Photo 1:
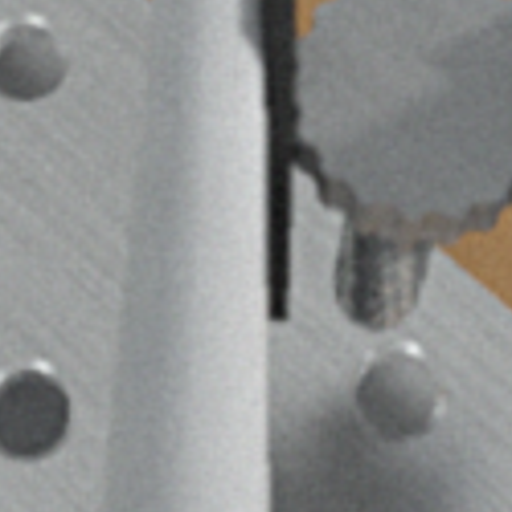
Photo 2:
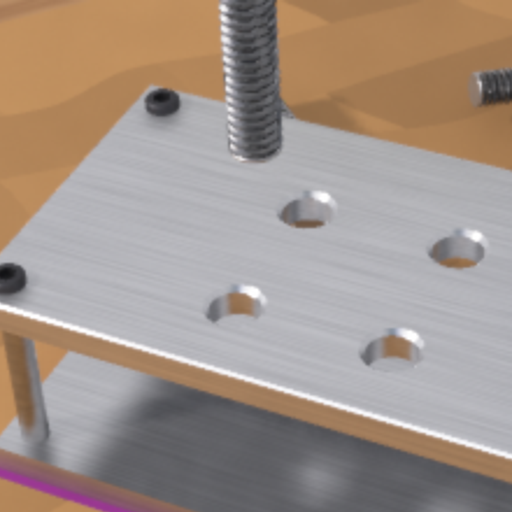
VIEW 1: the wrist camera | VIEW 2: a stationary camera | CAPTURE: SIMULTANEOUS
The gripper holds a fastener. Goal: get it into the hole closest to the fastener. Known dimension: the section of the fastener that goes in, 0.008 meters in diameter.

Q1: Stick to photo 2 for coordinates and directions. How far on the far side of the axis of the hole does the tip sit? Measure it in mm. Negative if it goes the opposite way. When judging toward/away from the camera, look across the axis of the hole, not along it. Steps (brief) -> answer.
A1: Photo 2: tip at [255, 149], hole at [234, 305]
Photo 1: tip at [375, 288], hole at [397, 391]
Let g be the gap along the axis, d the offset away from photo 2's camera, and s the offset to the right in photo 2
s ≈ 4.6 mm
In photo 2 it looks 22.0 mm out along the axis: 0.77 g + 0.64 d - 0.01 s = 22.0
In photo 1 it looks 7.8 mm out along the axis: 0.23 g - 0.97 d - 0.11 s = 7.8
Solving: g = 29.9 mm, d = -1.5 mm
Answer: -1.5

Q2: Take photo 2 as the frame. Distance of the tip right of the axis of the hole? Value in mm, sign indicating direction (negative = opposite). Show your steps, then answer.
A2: Tip at [255, 149], hole at [234, 305]
Gap along the axis ≈ 30.0 mm
Pushed straight in, it lands at [264, 310]
Its miss has a component of 29.3 px right
Scale that way ≈ 6.44 px/mm
Offset = 29.3 / 6.44 = 4.5 mm
Answer: 4.5

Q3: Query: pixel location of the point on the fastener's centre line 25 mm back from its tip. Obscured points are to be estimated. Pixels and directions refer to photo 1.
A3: [395, 209]

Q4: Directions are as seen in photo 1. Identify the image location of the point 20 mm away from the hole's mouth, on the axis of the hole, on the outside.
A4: [413, 343]

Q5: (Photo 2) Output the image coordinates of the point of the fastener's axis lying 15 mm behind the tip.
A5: [250, 58]

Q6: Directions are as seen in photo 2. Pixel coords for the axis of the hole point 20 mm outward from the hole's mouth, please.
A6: [227, 201]

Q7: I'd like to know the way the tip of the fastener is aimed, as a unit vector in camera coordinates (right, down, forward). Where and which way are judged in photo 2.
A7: [0.06, 0.68, 0.73]

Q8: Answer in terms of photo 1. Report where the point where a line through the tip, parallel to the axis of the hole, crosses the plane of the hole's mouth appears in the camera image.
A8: [357, 365]

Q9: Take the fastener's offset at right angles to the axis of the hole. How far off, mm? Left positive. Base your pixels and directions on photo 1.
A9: 4.1 mm

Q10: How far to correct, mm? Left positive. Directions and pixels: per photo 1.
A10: -4.1 mm
